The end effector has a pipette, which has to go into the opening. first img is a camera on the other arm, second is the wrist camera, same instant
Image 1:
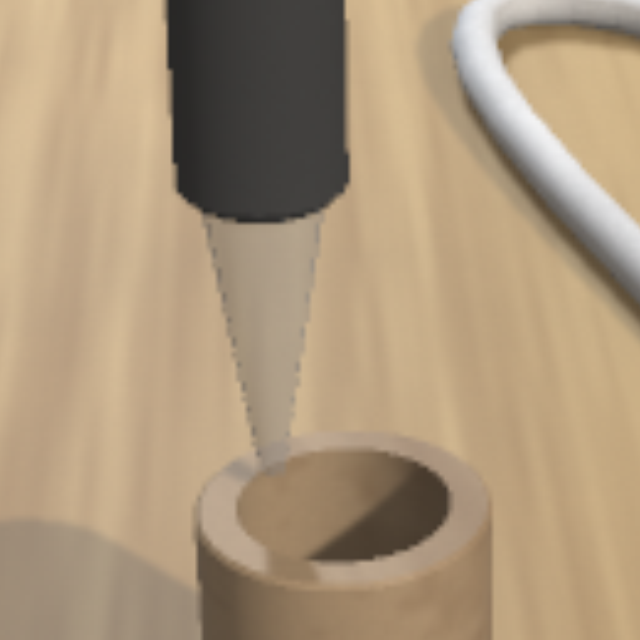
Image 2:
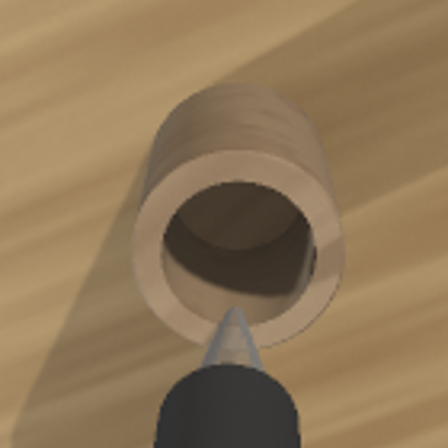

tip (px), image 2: (234, 314)

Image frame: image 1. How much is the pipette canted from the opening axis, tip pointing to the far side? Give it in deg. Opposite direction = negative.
-1
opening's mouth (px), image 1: (343, 503)
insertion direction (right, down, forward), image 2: [0.00, -0.46, 0.89]
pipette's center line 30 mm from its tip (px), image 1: (260, 135)
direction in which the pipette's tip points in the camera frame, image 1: [-0.04, 0.89, 0.45]
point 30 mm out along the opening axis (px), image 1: (333, 174)
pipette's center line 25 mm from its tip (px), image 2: (229, 421)

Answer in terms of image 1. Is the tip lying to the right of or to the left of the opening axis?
left
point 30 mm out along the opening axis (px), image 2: (239, 376)
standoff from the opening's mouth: 2 mm
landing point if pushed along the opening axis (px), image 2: (234, 307)
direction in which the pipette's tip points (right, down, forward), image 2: [0.03, -0.46, 0.89]
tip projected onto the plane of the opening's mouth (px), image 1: (273, 488)

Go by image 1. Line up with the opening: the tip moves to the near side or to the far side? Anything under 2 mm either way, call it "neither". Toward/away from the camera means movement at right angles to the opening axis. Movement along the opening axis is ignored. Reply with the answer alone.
near side

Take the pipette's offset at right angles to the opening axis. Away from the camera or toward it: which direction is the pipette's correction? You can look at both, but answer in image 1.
Toward the camera.
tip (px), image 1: (272, 469)
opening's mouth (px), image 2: (238, 256)
